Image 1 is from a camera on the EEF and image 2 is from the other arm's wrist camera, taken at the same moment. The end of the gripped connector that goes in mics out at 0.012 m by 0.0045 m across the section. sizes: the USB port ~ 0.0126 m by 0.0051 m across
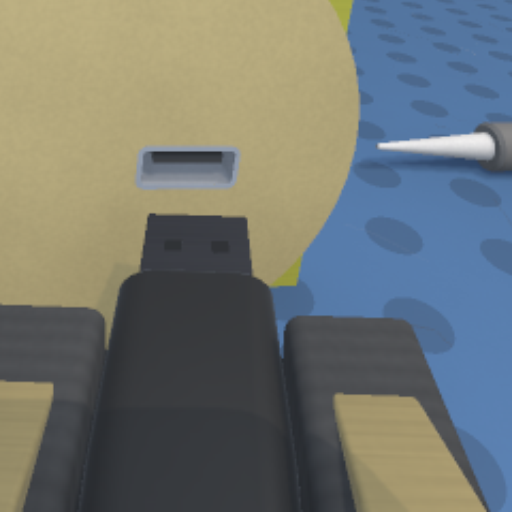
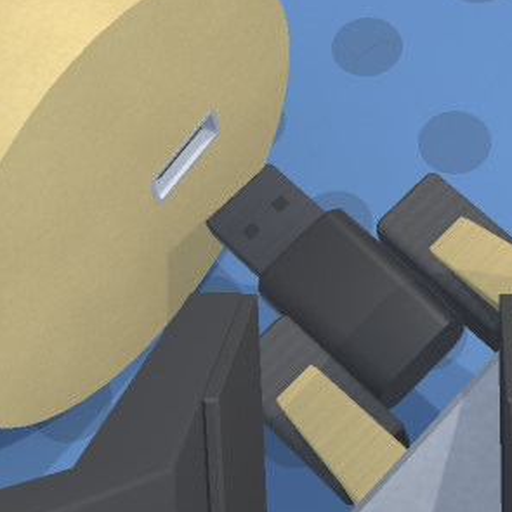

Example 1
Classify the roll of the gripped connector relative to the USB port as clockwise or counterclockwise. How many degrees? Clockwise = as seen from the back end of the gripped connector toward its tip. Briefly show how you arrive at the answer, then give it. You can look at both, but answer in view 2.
Across its tip, its midline runs from (207, 228) to (272, 168)
Matched to the USB port, that would run from (207, 226) to (273, 170)
So it's rolled about 5° counterclockwise
So: counterclockwise, 5°
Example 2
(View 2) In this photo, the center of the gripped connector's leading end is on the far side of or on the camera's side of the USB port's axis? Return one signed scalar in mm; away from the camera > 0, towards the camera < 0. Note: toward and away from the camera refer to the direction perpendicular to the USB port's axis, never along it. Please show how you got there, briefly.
View 2: tip at (240, 198), USB port at (186, 156)
View 1: tip at (197, 229), USB port at (188, 167)
Let g be the gap along the axis, d the offset away from view 2's camera, and s the offset downward in view 2
s ≈ 1.1 mm
In view 2 it looks 9.1 mm out along the axis: 0.91 g + 0.42 d = 9.1
In view 1 it looks 7.3 mm out along the axis: 0.57 g + 0.82 d - 0.02 s = 7.3
Solving: g = 8.7 mm, d = 2.9 mm
So: 2.9
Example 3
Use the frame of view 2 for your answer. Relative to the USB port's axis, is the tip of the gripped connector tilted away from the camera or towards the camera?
away
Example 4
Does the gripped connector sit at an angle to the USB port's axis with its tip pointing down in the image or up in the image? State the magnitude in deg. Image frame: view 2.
up, 11°
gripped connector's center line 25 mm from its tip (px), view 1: (191, 434)
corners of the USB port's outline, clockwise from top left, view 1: (143, 150), (235, 151), (230, 183), (140, 184)
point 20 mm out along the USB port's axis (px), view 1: (222, 278)
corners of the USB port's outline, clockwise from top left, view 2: (211, 113), (217, 132), (160, 200), (153, 182)
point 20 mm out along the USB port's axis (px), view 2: (306, 226)
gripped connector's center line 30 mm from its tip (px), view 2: (396, 340)
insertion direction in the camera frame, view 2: [-0.85, -0.46, 0.27]
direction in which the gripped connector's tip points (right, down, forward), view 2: [-0.72, -0.60, 0.35]
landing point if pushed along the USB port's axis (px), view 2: (189, 168)
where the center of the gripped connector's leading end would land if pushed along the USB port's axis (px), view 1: (185, 187)
